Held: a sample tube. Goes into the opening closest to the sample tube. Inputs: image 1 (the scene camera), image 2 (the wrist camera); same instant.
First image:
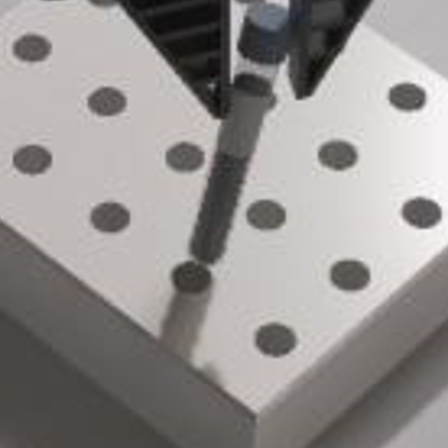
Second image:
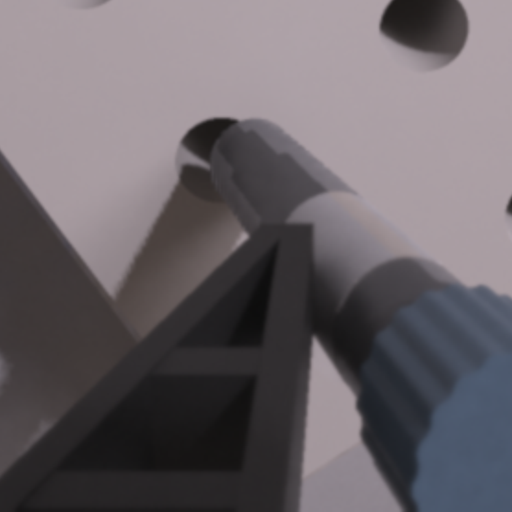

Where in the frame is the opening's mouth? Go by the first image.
(191, 277)
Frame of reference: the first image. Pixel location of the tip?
(203, 257)
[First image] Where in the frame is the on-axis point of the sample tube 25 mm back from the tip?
(229, 165)
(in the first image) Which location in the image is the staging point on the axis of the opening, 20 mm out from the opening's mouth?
(195, 219)
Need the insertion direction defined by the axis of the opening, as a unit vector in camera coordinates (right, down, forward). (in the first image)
[0.01, 0.48, 0.88]
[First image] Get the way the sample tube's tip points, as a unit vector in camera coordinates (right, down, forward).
[-0.17, 0.65, 0.74]
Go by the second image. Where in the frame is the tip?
(250, 159)
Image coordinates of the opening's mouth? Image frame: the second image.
(221, 160)
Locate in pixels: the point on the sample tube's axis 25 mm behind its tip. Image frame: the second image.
(314, 231)
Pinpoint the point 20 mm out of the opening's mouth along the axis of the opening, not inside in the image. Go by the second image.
(208, 258)
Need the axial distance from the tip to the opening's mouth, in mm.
4.1
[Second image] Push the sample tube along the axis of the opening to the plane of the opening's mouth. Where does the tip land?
(251, 143)
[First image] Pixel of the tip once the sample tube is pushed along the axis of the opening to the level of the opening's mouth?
(203, 269)
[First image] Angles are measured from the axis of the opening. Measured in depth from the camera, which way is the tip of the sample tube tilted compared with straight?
Toward the camera
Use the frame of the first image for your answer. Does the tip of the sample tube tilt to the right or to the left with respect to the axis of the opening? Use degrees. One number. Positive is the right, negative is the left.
-9
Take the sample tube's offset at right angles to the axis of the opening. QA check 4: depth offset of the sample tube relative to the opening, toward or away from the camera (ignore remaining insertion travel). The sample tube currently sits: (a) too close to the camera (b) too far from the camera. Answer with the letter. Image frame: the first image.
b
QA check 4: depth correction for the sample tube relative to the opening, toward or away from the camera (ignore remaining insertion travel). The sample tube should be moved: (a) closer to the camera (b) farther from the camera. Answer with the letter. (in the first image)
a
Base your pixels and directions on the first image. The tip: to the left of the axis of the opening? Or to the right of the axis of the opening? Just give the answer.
right
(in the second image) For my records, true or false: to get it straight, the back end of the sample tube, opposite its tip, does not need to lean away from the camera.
False
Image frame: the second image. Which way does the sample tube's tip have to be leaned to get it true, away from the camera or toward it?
Toward
